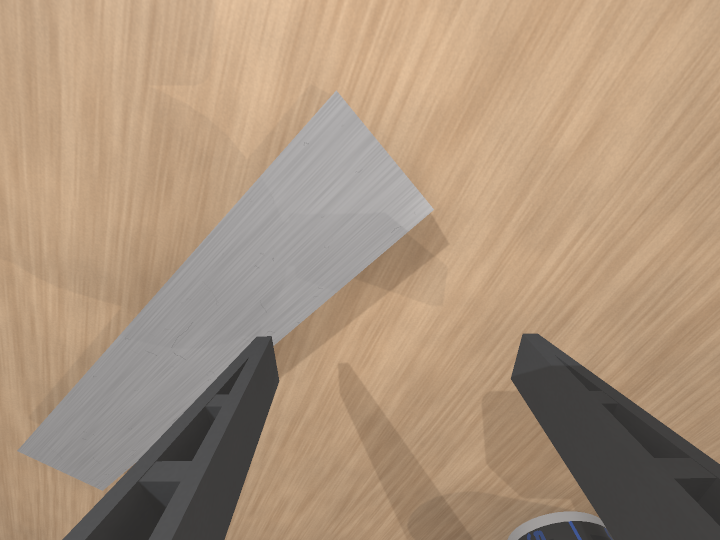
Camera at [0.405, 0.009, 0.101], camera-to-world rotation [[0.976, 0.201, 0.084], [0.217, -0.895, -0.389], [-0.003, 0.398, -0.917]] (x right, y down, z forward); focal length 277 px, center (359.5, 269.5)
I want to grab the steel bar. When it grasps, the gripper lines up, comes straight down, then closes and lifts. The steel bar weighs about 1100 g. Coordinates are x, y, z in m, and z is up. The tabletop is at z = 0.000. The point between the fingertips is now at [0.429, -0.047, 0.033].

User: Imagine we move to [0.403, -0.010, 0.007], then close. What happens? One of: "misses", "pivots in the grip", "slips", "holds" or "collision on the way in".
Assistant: collision on the way in
